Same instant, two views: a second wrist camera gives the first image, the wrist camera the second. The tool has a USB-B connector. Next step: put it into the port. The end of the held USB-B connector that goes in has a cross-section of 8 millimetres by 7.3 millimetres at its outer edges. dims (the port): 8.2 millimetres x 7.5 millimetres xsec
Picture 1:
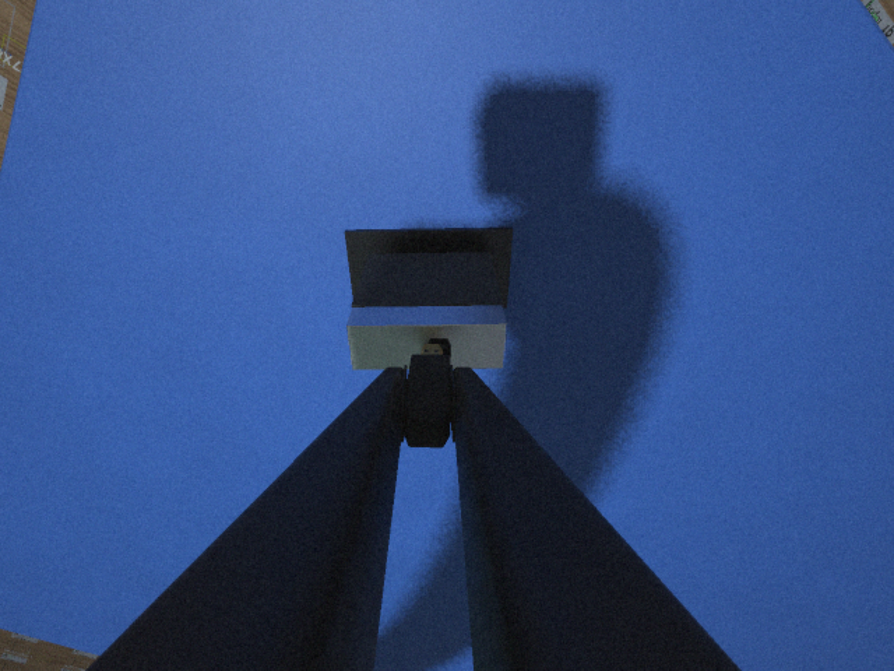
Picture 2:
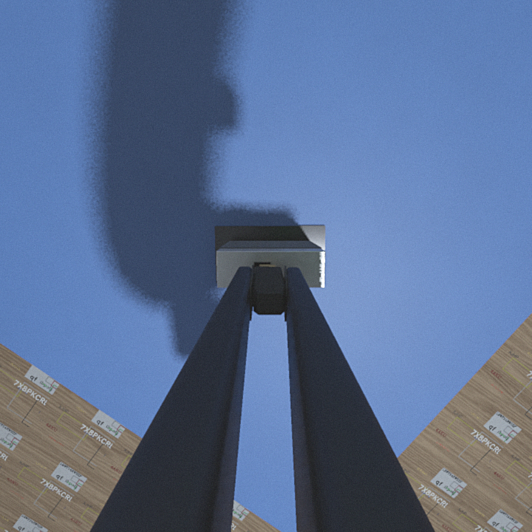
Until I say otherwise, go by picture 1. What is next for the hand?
Tilt the USB-B connector's rear end 7° further from the camera, pivoting on its tip. Shift the USB-B connector 2.6 mm to the right. Then slide it straight in.
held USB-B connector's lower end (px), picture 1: (431, 352)
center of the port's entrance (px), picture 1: (439, 348)
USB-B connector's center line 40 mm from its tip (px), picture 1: (427, 418)
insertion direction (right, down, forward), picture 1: [0.01, -0.53, 0.85]
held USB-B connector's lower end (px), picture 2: (267, 271)
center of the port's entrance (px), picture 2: (262, 269)
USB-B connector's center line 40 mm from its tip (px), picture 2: (269, 297)
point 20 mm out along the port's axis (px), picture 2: (261, 276)
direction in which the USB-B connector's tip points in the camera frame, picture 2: [-0.01, -0.27, 0.96]
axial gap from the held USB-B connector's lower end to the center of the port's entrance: 3.3 mm
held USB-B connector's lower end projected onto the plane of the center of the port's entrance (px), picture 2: (267, 270)
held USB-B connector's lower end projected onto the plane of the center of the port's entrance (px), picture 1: (432, 347)

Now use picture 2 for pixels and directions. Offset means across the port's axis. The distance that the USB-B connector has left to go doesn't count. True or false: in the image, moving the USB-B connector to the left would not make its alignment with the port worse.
True

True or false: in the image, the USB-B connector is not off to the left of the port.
True
